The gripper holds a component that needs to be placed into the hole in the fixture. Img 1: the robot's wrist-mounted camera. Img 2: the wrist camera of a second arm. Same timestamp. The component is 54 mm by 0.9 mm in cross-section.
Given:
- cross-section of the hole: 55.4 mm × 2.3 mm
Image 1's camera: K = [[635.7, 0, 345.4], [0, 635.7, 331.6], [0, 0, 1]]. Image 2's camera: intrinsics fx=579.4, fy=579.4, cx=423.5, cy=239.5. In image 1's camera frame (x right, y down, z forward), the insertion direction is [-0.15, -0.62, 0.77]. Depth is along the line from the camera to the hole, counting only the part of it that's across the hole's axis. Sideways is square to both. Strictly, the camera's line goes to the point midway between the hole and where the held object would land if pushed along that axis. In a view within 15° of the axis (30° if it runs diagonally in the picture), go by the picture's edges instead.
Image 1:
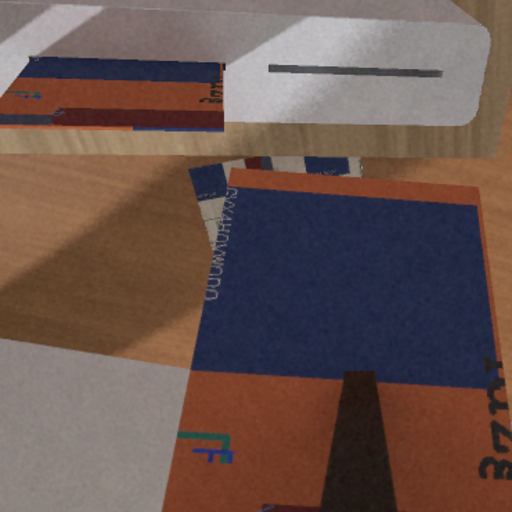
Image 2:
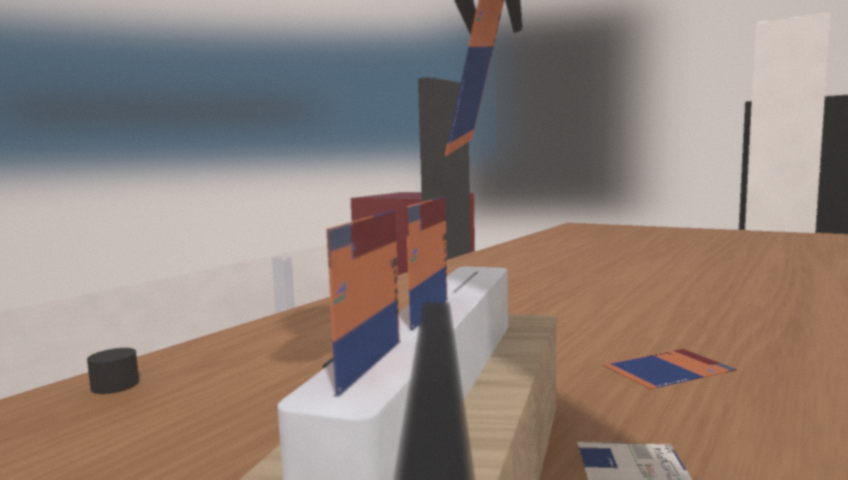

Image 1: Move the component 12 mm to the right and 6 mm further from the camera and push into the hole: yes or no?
No. Swing the component's back end 16.1° to the right and 10.2° nearer to the camera, pivoting on its tip. Then make that move, and slide it straight in.
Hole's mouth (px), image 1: (357,71)
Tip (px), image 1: (355,178)
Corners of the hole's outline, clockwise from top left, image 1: (268,64), (443,70), (441,77), (268,72)
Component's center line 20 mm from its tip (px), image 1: (353,245)
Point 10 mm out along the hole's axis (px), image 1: (363,81)
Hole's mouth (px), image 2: (466,281)
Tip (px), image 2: (459,146)
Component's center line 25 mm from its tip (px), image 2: (470,99)
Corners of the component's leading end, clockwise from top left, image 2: (445,154), (470,139), (471,139), (447,155)
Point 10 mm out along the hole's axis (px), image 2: (466,263)
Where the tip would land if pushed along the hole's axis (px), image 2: (462,286)
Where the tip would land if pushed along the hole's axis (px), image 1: (315,73)
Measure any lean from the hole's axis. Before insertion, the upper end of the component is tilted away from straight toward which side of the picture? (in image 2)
Right
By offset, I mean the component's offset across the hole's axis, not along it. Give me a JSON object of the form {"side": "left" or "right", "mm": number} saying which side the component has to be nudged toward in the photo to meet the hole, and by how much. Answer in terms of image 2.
{"side": "right", "mm": 2}
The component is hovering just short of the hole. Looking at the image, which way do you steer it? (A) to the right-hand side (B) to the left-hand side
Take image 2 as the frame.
A
